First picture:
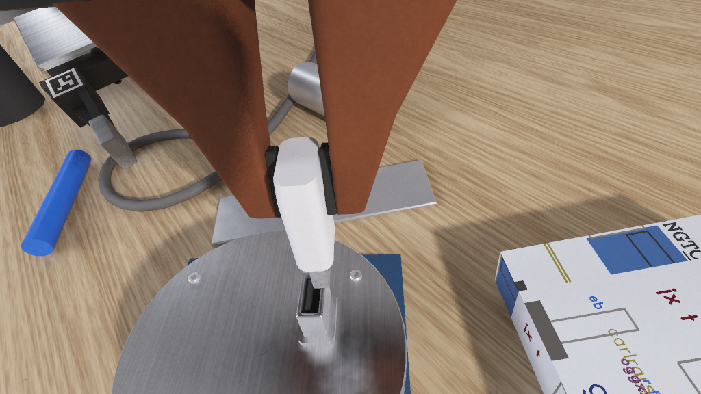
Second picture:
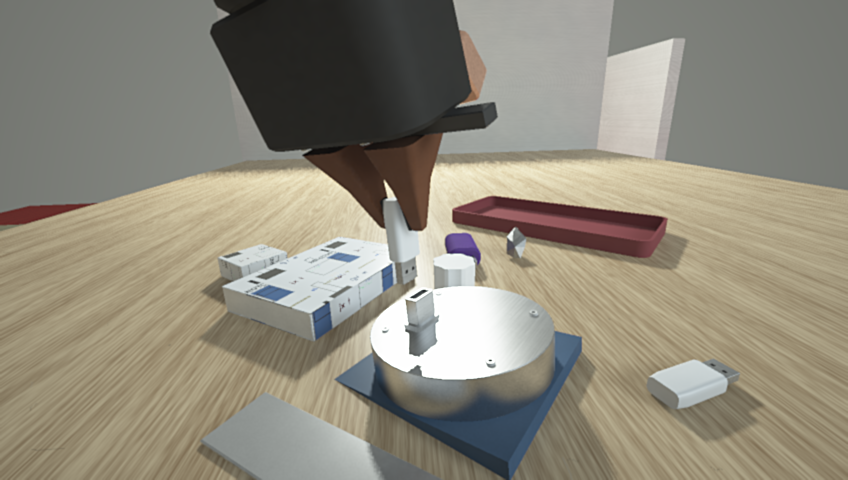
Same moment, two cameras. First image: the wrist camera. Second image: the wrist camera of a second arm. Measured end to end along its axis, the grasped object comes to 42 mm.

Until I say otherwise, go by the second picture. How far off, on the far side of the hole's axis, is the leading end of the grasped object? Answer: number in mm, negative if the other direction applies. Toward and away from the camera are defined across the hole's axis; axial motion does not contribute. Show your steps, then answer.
The second picture: leading end at x=407, y=280, hole at x=419, y=294
The first picture: leading end at x=322, y=269, hole at x=311, y=293
Let g be the gap along the axis, d the offset away from the second picture's camera, and s the offset to the right in the second picture
s ≈ -5.0 mm
In the second picture it looks 7.6 mm out along the axis: 0.92 g + 0.4 d + 0.01 s = 7.6
In the first picture it looks 5.2 mm out along the axis: 0.52 g - 0.8 d - 0.3 s = 5.2
Solving: g = 8.1 mm, d = 0.6 mm
Final answer: 0.6
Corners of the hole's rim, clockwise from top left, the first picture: x=305, y=274, x=322, y=274, x=318, y=313, x=300, y=313
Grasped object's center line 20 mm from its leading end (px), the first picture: x=312, y=226
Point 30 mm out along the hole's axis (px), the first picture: x=292, y=230
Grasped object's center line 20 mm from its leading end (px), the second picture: x=403, y=241
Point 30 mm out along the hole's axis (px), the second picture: x=412, y=237
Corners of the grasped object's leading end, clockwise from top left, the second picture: x=396, y=283, x=411, y=275, x=418, y=276, x=403, y=285
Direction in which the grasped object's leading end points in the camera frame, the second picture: [0.09, 0.97, 0.24]
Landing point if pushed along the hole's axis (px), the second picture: x=409, y=294
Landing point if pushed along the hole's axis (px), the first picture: x=326, y=284
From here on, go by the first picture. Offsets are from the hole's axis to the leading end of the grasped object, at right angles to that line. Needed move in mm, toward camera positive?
1.4 mm
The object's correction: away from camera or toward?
Toward the camera.
